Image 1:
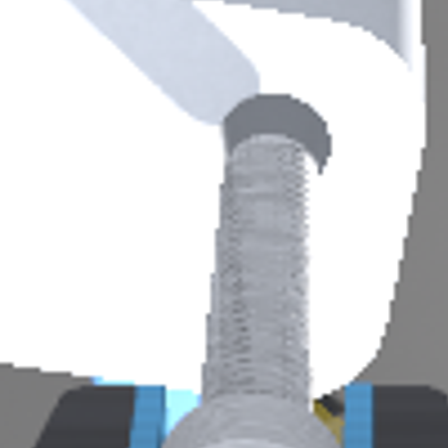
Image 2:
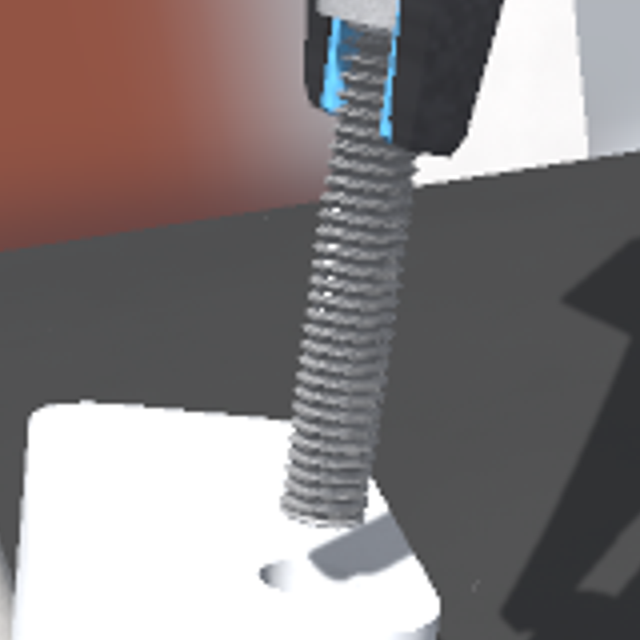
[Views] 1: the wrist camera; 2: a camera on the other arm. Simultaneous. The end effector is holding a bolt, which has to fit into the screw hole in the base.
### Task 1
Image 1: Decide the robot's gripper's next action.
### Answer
It's lined up and straight, so push it straight in.
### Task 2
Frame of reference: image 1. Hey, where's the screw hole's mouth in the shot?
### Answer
[274, 144]
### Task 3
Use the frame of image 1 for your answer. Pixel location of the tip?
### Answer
[271, 176]
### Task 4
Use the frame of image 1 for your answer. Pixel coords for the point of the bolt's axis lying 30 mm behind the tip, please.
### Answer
[258, 371]
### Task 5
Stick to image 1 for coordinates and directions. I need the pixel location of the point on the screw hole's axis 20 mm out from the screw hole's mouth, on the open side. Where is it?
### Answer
[266, 263]
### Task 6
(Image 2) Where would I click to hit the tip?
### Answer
[322, 514]
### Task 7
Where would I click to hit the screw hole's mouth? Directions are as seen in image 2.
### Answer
[310, 579]
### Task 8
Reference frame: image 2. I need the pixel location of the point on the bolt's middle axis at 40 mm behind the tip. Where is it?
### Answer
[388, 61]
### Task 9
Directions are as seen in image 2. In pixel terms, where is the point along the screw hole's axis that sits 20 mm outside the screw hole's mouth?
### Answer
[341, 368]
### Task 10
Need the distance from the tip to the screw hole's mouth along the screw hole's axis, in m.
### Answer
0.006 m
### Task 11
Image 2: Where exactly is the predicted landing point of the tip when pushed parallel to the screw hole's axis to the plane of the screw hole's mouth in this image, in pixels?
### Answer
[313, 578]
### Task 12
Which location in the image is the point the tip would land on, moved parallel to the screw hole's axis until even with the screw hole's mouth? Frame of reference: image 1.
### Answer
[273, 141]
